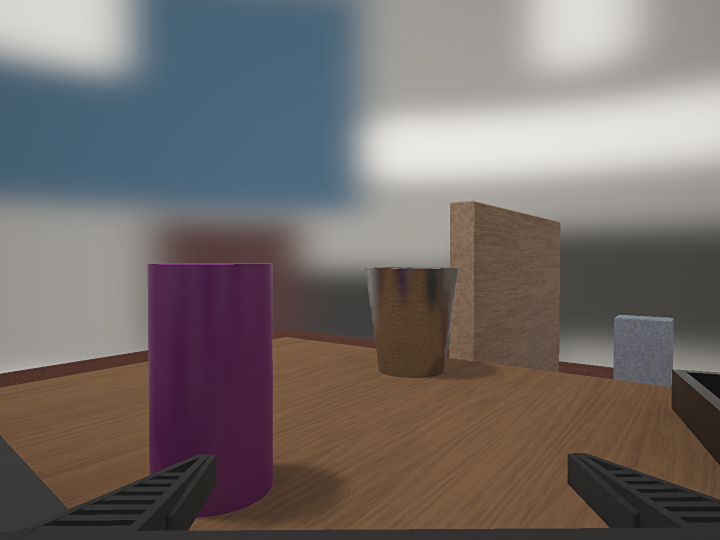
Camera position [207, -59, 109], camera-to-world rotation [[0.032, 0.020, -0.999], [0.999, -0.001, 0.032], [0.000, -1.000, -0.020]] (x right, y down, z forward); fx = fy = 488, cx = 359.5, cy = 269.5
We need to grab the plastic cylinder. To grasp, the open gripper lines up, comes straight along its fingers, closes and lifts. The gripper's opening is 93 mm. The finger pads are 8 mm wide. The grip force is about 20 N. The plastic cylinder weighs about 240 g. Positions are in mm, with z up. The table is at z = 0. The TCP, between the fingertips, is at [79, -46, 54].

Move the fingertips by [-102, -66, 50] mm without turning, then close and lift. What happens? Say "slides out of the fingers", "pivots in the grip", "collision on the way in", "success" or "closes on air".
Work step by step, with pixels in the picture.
Open fingertips: [129, 271] and [329, 271]
Their height above the table: 104 mm
Way in: clear.
The fingers overlap it by 23 mm from their tips.
Width at the pads: 55 mm
Once gripped, the pads press on it about 15° from head-on.
Weight: about 240 g
Center of mass: [212, 375]
The pads can hold that.
Answer: success
